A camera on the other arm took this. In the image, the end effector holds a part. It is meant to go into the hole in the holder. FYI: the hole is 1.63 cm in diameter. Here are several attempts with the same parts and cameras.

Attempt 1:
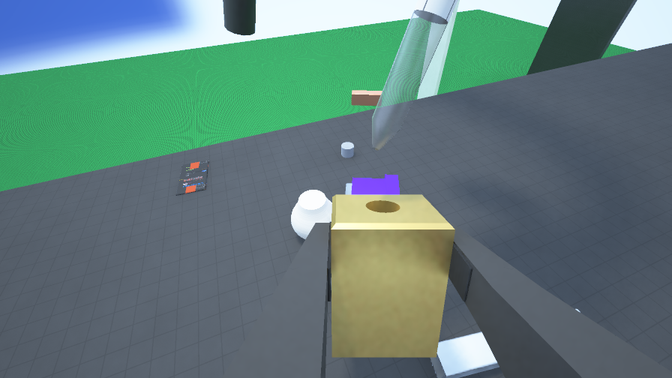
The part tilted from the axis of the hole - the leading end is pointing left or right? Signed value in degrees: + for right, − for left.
-20

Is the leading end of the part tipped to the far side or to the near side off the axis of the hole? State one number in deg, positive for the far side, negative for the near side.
+5

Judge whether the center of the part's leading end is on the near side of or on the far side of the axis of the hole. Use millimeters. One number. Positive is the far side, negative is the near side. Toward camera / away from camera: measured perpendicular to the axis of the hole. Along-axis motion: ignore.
+0.6
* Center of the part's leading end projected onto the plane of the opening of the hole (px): (373, 205)
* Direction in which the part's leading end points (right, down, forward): [-0.32, 0.85, 0.41]
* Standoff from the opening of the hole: 27.3 mm

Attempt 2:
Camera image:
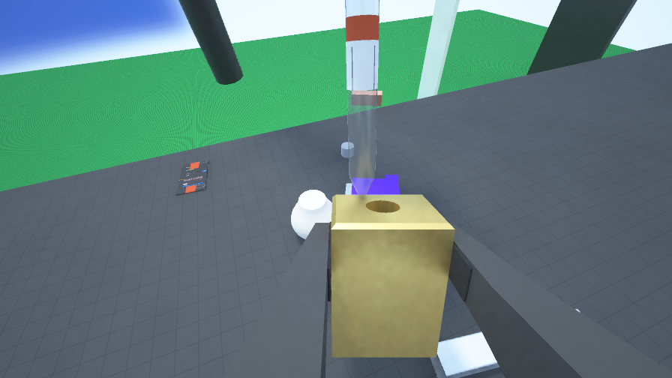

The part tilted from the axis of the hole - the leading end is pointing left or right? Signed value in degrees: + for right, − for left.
+1

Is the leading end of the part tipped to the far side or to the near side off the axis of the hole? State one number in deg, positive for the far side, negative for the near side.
+9

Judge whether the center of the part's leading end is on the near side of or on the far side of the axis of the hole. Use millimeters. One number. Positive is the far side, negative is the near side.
+12.2
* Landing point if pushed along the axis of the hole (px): (362, 196)
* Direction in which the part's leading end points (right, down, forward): [0.04, 0.90, 0.44]
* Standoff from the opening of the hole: 0.4 mm

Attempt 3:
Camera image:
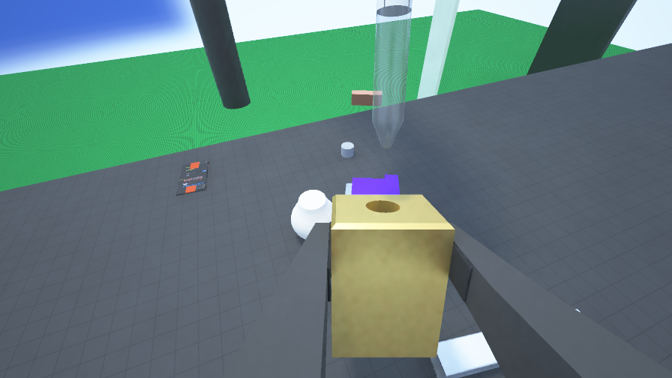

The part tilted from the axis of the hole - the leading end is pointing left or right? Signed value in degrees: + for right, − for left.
0

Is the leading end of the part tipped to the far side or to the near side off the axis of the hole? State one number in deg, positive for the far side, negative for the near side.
0

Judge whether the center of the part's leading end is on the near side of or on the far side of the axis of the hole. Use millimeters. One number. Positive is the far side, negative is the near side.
0.0
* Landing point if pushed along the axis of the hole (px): (382, 206)
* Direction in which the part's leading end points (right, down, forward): [0.00, 0.95, 0.30]
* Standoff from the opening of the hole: 27.7 mm

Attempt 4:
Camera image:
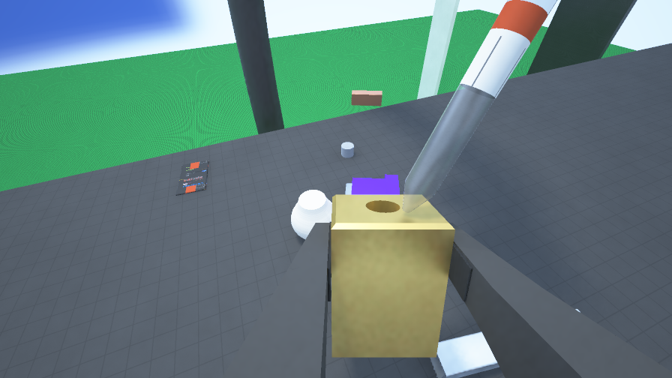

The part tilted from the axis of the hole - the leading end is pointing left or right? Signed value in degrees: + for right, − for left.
-24

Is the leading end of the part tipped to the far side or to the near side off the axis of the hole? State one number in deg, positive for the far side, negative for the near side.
+1

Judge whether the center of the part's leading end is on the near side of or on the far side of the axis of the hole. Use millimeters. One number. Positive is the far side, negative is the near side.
-9.2
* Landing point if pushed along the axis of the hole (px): (405, 215)
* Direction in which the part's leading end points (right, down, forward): [-0.39, 0.84, 0.37]
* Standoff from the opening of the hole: 2.3 mm

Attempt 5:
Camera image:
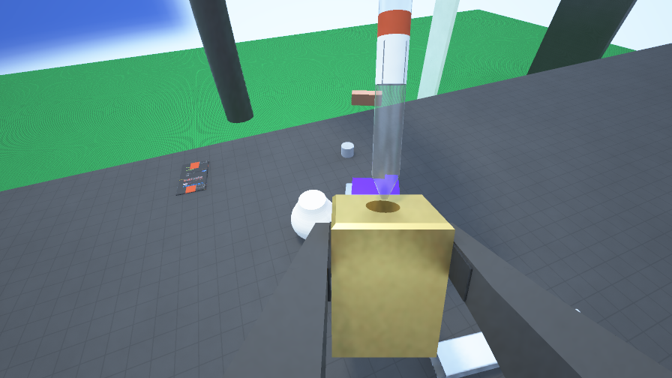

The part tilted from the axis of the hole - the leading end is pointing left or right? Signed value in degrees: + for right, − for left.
0

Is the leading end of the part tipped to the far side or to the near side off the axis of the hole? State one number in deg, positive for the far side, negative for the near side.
0

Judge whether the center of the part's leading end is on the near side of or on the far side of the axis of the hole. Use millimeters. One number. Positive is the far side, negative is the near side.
+7.0
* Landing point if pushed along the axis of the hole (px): (383, 201)
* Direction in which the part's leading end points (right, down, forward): [0.00, 0.95, 0.30]
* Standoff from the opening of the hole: 1.6 mm

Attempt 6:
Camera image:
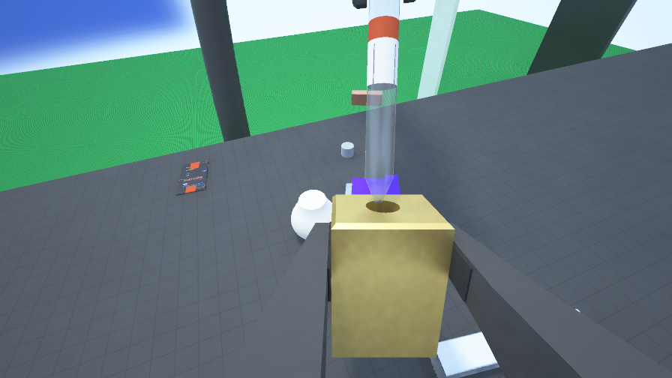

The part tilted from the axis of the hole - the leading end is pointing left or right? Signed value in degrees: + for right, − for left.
+1

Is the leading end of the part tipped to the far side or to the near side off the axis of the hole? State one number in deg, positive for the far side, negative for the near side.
-10

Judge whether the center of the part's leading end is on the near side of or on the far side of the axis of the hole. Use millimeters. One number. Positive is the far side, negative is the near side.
+0.3
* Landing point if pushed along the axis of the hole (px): (378, 205)
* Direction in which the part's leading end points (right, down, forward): [-0.01, 0.99, 0.14]
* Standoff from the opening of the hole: 1.6 mm

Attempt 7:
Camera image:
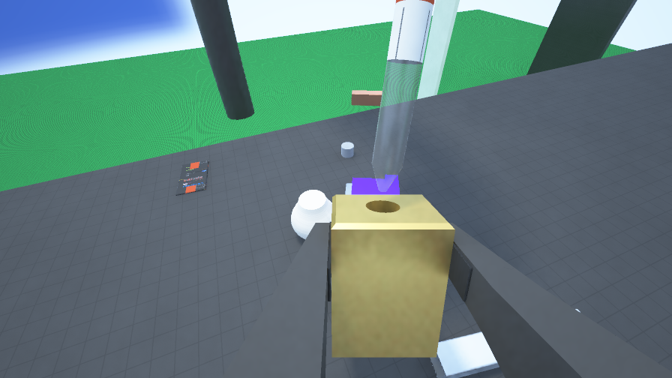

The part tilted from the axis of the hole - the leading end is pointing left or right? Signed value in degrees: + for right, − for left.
-6

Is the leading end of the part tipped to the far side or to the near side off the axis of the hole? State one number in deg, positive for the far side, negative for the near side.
+2

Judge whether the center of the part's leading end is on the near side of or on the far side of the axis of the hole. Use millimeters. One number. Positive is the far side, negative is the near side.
-4.3
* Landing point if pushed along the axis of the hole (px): (381, 209)
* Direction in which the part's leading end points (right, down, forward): [-0.10, 0.93, 0.35]
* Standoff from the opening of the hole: 9.1 mm

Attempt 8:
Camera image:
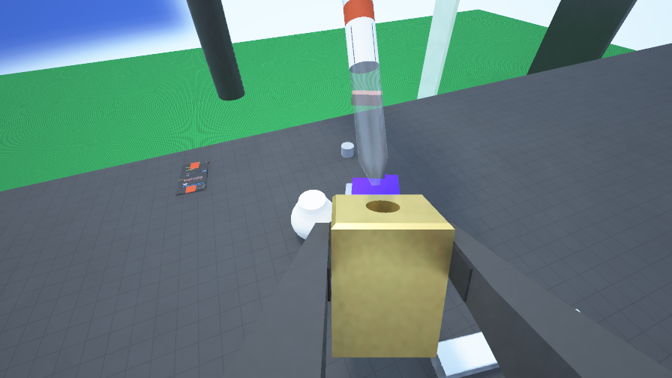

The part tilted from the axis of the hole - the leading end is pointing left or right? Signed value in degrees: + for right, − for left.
+8

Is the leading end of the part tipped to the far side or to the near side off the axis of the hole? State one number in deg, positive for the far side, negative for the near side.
-14

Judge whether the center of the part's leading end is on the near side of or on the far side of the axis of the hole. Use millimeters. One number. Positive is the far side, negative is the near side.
-3.0
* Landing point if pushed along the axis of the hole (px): (374, 208)
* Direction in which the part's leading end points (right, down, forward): [0.10, 0.99, 0.04]
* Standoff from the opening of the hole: 11.2 mm
